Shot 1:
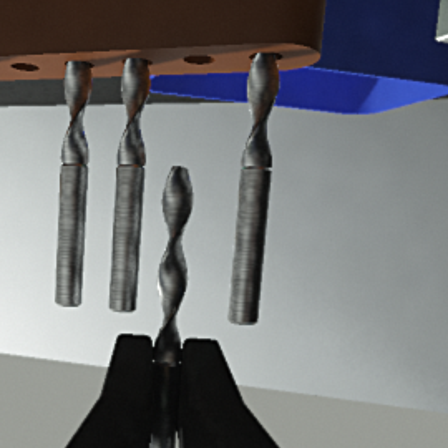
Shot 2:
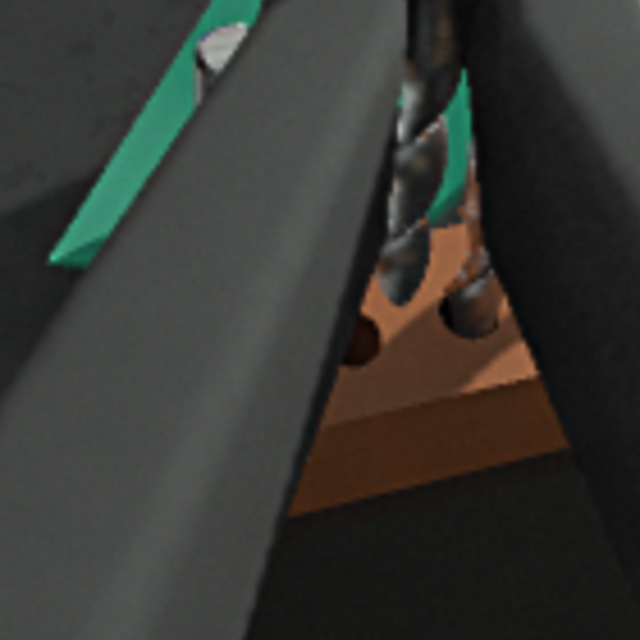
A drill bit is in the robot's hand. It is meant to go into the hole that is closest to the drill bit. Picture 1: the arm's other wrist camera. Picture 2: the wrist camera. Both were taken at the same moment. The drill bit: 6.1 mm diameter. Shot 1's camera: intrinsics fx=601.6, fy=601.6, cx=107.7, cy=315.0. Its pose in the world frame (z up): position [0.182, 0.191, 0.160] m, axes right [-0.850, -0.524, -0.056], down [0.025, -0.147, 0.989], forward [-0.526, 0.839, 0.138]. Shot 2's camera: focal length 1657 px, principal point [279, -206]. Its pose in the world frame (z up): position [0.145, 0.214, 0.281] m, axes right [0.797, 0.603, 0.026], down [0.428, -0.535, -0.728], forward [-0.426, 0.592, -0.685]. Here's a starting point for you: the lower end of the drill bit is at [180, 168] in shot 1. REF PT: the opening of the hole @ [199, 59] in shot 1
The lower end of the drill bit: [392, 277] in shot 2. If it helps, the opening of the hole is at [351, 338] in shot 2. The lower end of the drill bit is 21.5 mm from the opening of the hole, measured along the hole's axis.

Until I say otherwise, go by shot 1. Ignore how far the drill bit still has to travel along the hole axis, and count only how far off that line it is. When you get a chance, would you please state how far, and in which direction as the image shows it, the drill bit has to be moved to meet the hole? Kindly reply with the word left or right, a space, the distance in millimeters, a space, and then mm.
right 2 mm
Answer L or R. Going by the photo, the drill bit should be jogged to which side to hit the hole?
R
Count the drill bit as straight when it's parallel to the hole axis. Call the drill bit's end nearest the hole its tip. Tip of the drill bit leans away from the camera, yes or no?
Yes
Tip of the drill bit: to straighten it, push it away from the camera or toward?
Toward
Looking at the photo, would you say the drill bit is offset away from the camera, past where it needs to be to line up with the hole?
No
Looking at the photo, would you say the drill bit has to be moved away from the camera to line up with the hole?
Yes
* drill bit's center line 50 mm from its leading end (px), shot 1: [162, 423]
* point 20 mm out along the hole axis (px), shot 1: [191, 164]
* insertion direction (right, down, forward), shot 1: [0.06, -0.99, -0.14]
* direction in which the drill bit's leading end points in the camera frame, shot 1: [0.06, -0.99, -0.08]
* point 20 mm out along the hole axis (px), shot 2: [363, 231]
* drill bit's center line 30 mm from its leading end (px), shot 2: [420, 92]
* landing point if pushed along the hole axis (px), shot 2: [376, 392]
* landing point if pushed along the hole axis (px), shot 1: [188, 50]
